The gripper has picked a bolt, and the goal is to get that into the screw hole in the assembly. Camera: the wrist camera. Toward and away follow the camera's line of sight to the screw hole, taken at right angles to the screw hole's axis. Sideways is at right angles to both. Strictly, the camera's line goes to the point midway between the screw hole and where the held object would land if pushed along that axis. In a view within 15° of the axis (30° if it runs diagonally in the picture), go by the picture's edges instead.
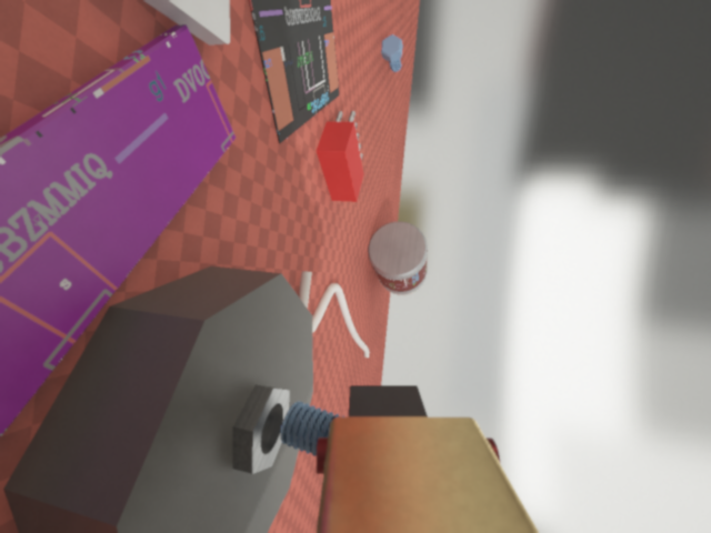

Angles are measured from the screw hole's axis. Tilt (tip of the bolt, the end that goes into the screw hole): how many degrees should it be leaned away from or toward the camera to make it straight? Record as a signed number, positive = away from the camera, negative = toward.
-3°
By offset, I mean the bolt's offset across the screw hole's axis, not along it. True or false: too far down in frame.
False
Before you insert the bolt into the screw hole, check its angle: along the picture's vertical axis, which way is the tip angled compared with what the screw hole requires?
Up
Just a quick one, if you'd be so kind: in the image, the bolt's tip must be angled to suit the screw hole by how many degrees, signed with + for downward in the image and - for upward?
+7°
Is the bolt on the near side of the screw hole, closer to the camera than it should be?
No
